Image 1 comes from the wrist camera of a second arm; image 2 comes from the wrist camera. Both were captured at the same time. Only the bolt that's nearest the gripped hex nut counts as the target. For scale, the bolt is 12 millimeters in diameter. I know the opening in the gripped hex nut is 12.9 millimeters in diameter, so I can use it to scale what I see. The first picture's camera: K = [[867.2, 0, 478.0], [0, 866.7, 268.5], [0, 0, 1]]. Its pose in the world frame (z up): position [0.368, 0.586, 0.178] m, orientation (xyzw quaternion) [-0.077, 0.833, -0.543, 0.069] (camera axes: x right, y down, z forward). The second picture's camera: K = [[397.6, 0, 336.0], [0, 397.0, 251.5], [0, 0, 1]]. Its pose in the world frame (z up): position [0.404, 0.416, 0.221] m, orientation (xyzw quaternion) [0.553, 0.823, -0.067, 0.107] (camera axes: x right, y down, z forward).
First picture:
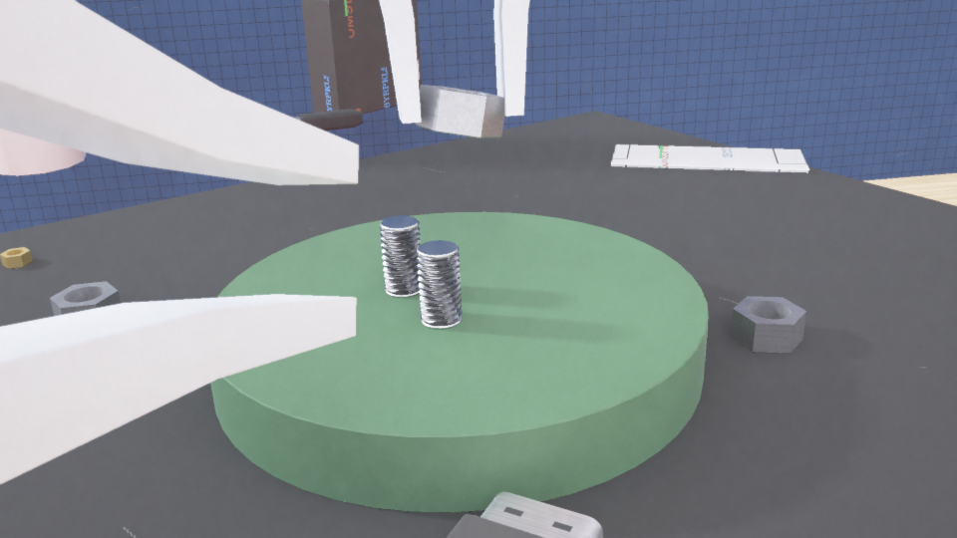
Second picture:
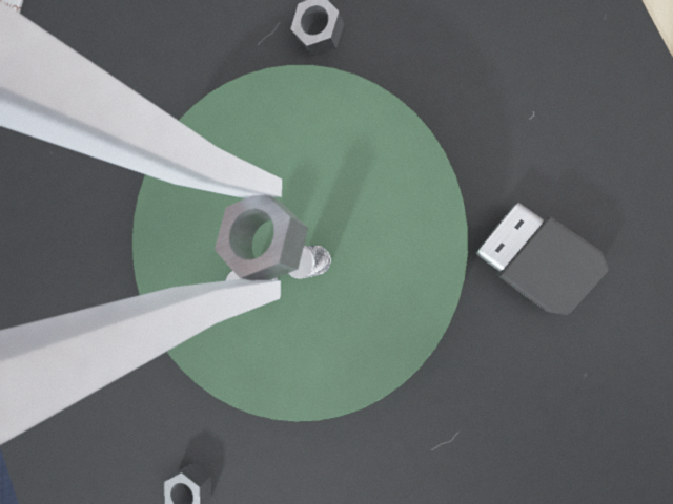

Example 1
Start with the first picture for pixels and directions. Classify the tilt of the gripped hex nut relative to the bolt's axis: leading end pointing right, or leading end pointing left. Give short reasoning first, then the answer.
Leading end at (458, 131)
10 mm back along its center line: (463, 92)
If it were straight, that would be at (456, 92)
The difference has a component of 7.3 px right
At about 3.99 px/mm, that's 7.3 / 3.99 = 1.8 mm
Its rear end leans asin(1.8 / 10) = 10° that way, so its leading end points left
Answer: left
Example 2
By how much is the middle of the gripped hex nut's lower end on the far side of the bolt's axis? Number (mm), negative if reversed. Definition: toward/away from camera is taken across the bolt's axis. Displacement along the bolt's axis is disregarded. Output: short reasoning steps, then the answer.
The first picture: leading end at (458, 131), bolt at (437, 247)
The second picture: leading end at (272, 242), bolt at (298, 262)
Let g be the gap along the axis, d the offset away from the first picture's camera, and s the offset to the right in the first picture
s ≈ 6.9 mm
In the first picture it looks 29.2 mm out along the axis: 0.93 g + 0.38 d - 0.01 s = 29.2
In the second picture it looks 6.3 mm out along the axis: 0.34 g + 0.91 d - 0.22 s = 6.3
Solving: g = 33.0 mm, d = -3.7 mm
Answer: -3.7
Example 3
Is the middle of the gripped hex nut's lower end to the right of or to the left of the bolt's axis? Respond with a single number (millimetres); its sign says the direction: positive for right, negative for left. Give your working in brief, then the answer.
Leading end at (458, 131), bolt at (437, 247)
Gap along the axis ≈ 33.2 mm
Pushed straight on, it lands at (463, 251)
Its miss has a component of 25.4 px right
Scale that way ≈ 3.68 px/mm
Offset = 25.4 / 3.68 = 6.9 mm
Answer: 6.9
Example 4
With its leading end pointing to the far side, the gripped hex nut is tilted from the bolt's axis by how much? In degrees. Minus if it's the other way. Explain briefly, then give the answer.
If it were straight, the gripped hex nut would be seen about 75° from end-on
It's seen about 85° from end-on
Its rear end leans 85 - 75 = 10° to the far side, so its leading end points to the near side
Answer: -10
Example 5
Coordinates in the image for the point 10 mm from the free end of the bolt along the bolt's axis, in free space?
(435, 213)
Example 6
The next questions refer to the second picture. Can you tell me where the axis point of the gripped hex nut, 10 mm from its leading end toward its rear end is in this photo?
(251, 234)
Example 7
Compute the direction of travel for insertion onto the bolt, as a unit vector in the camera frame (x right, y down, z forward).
[0.25, -0.01, 0.97]
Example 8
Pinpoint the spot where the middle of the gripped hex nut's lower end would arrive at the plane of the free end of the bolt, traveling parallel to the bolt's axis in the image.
(311, 244)
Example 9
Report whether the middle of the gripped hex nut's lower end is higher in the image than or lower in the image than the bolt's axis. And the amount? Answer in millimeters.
higher, 6.1 mm
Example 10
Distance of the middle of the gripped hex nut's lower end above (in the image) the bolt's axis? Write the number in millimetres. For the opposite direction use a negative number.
6.1
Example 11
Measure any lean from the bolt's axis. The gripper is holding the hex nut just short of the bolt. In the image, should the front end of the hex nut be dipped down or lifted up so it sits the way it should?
up
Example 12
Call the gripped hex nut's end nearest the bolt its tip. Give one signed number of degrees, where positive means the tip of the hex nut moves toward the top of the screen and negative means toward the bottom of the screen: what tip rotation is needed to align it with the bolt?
12
